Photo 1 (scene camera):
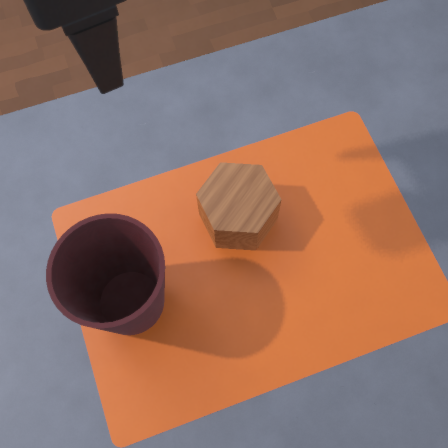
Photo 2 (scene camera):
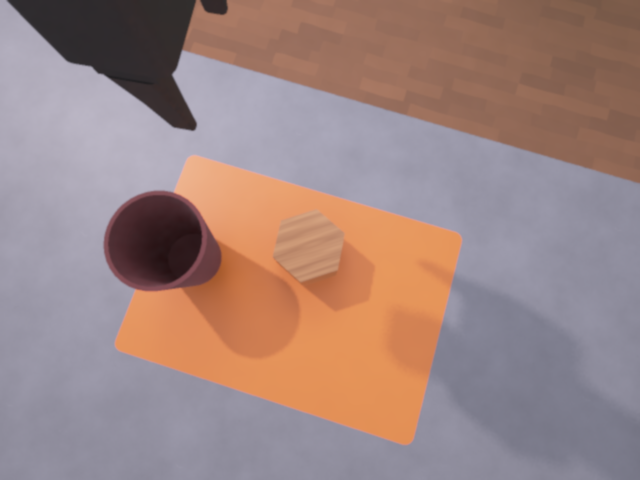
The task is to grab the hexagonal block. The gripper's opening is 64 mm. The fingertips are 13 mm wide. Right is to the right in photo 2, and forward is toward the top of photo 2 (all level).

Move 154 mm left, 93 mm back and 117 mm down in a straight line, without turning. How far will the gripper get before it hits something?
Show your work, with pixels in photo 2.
Path of the gripper's tip: (201, 65) to (39, 268)
Height above the table: 204 mm to 87 mm
Nothing is in the way.
Answer: All the way
